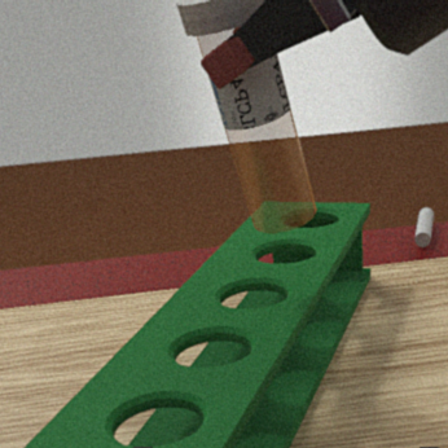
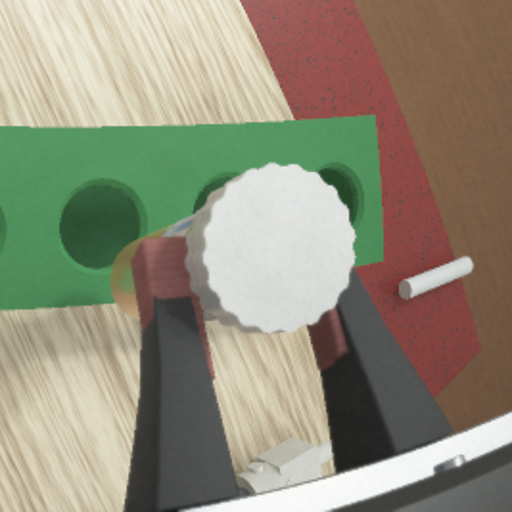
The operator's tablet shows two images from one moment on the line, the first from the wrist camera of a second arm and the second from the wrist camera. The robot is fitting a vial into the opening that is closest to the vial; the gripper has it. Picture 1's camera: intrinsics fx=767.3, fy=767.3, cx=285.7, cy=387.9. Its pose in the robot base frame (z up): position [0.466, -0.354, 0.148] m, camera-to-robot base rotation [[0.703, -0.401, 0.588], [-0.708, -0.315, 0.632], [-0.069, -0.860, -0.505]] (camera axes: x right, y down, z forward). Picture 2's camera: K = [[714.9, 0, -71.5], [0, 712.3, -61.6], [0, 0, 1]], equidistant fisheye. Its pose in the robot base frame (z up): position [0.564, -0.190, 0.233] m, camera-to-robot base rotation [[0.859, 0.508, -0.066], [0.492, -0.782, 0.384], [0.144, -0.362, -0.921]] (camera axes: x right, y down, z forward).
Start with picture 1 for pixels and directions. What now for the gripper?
Tilt the vial's back end 11° to the right and 6° away from the viewer, pivoting on its tip. Shift the vial 13.6 mm to the left and 2.2 mm away from the viewer. Then slide it straight in.
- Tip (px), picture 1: [285, 219]
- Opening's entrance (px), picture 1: [253, 292]
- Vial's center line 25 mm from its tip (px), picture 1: [266, 150]
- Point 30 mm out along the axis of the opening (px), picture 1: [245, 212]
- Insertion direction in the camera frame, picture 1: [0.07, 0.86, 0.51]
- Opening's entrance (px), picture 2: [103, 226]
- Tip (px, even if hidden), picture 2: [151, 279]
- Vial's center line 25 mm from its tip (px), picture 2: [184, 272]
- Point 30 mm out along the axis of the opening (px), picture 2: [147, 227]
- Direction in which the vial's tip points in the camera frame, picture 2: [0.01, 0.50, 0.86]
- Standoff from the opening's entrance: 27.0 mm
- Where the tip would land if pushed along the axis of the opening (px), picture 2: [110, 272]
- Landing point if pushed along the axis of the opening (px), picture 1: [290, 291]
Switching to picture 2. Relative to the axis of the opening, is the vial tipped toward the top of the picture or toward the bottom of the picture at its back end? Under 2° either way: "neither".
Up
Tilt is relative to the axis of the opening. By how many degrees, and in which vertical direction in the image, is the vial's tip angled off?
7° down
